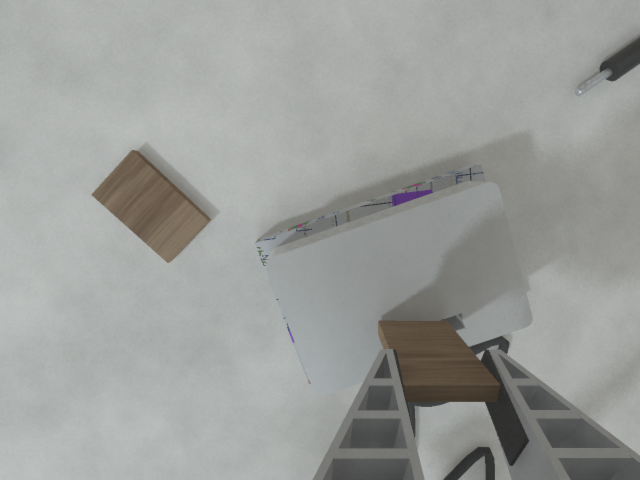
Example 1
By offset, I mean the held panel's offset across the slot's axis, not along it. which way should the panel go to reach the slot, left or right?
right
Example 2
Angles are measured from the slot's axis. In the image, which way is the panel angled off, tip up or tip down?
Tip up
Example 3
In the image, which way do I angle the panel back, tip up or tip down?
Tip down
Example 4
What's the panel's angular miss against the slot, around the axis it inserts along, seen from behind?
19 degrees clockwise
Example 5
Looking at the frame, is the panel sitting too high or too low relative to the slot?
Too high
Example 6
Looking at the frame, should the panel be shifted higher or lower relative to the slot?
Lower
